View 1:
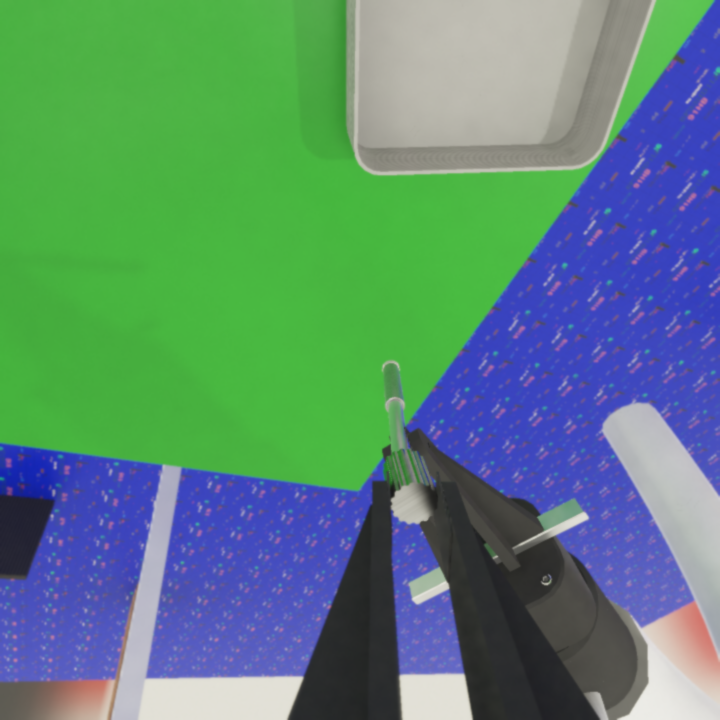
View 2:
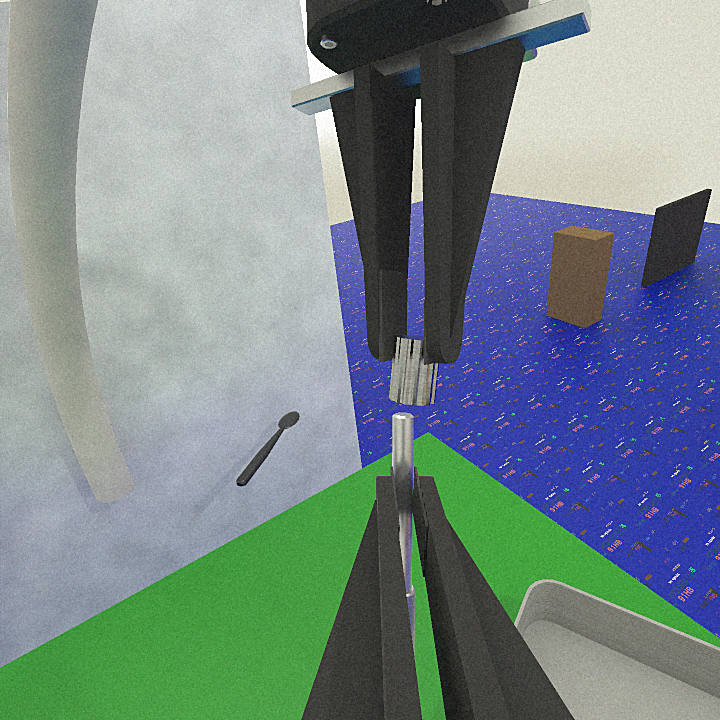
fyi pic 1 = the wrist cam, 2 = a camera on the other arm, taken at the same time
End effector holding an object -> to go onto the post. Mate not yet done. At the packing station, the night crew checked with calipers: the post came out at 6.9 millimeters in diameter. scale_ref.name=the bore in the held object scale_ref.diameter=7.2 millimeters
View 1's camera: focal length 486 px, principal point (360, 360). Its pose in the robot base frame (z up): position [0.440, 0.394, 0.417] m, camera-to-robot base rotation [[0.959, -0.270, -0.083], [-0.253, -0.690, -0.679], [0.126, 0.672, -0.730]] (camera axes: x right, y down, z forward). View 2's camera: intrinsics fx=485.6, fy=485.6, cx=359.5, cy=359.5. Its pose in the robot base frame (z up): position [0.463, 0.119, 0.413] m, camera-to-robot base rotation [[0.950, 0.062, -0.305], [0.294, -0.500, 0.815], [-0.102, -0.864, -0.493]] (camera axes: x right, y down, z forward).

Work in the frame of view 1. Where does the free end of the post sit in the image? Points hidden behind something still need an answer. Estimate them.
(402, 475)

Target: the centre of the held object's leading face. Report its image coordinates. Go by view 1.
(404, 467)

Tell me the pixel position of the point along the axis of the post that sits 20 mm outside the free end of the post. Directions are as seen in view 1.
(406, 510)

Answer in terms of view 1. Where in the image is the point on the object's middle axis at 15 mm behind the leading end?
(411, 492)

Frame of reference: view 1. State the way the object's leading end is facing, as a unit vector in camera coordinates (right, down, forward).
[-0.07, -0.33, 0.94]

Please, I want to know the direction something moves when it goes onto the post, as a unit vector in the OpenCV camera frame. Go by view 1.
[0.02, -0.33, 0.94]

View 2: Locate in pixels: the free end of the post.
(403, 414)

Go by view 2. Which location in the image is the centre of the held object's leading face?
(411, 399)

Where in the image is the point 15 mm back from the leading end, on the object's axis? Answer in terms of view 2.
(416, 355)

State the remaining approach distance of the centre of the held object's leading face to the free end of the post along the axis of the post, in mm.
4 mm

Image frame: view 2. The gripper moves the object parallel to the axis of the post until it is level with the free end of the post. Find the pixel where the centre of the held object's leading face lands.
(411, 411)

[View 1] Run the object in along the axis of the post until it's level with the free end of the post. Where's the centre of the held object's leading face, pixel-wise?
(403, 461)

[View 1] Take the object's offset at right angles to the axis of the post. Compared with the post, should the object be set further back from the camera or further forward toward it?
Further back

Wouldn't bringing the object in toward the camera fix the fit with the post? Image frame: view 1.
No

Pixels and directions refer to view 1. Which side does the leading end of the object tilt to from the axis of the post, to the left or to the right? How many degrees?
5° left

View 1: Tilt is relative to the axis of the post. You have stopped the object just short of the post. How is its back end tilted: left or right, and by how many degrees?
Right, 5°

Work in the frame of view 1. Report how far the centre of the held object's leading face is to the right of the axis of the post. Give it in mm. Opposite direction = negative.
1

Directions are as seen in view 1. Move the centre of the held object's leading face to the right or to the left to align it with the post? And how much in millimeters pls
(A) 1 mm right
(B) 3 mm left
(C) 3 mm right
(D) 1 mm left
D
